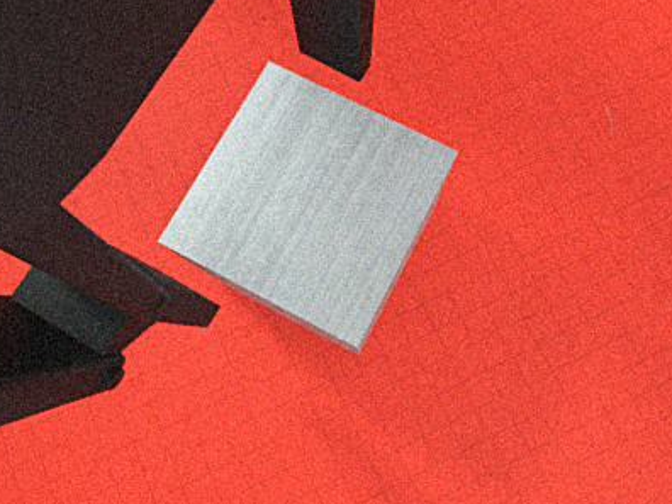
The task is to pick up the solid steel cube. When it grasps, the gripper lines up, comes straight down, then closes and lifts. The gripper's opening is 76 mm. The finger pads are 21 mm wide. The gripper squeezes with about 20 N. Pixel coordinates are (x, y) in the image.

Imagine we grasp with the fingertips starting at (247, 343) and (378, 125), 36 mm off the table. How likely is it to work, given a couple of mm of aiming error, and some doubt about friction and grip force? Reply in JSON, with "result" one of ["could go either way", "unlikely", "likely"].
{"result": "likely"}
